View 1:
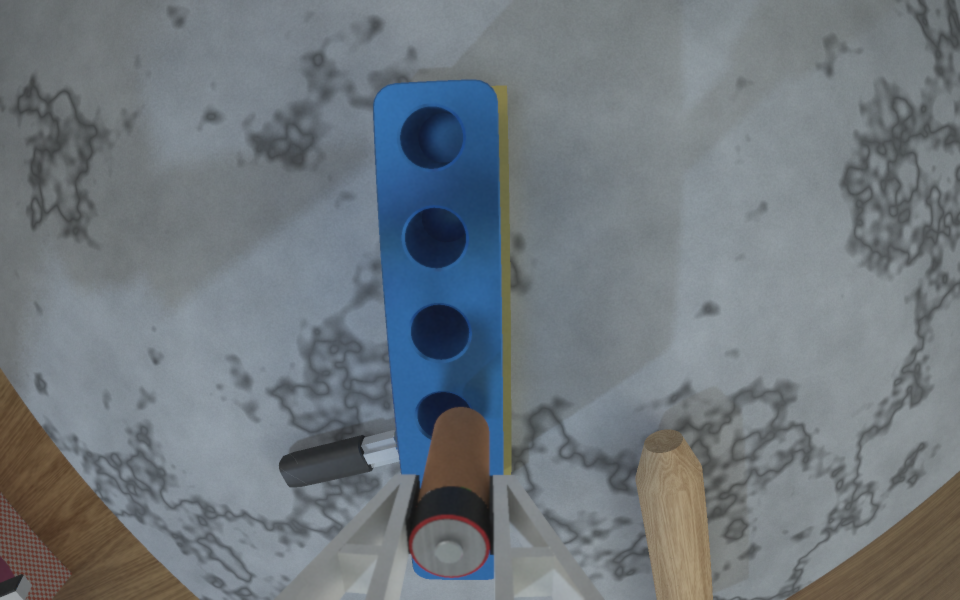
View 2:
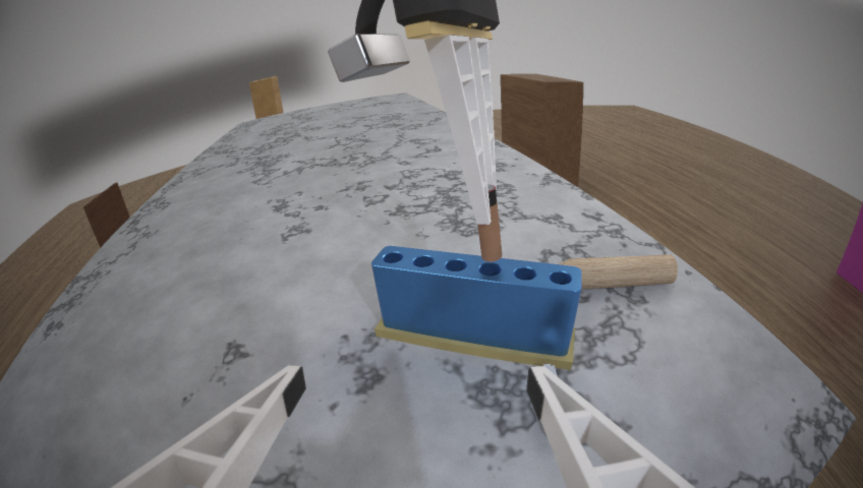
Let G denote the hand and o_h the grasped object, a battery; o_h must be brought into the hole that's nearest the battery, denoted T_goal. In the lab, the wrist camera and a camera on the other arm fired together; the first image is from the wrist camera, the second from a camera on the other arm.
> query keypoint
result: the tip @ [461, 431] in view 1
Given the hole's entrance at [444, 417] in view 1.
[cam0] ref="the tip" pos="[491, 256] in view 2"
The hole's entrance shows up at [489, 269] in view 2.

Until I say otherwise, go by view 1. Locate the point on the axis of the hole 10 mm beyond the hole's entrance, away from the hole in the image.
[441, 436]
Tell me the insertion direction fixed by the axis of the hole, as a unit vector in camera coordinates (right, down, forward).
[0.02, -0.29, 0.96]
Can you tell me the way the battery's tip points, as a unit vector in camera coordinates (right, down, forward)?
[0.01, -0.19, 0.98]
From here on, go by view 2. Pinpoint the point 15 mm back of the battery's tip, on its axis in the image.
[489, 237]
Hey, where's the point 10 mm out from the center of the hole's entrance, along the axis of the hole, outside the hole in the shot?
[490, 256]
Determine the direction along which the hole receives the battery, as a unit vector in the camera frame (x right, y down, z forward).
[0.08, 0.85, 0.51]
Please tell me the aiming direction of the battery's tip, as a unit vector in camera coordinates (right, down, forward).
[0.17, 0.86, 0.47]
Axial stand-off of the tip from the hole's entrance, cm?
0.7 cm
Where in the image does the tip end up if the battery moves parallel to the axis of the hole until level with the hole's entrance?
[491, 265]
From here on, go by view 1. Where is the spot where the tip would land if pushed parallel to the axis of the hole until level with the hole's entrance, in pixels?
[462, 418]
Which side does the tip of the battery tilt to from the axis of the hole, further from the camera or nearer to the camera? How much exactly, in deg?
further, 6°
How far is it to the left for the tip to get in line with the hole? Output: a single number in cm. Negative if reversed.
0.5
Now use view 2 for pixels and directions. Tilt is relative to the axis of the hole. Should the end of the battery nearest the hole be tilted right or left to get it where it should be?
left
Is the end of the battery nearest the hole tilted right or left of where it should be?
right
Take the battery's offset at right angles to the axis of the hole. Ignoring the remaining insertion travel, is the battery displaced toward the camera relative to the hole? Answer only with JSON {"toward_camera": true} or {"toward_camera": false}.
{"toward_camera": false}
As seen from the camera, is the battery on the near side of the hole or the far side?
far
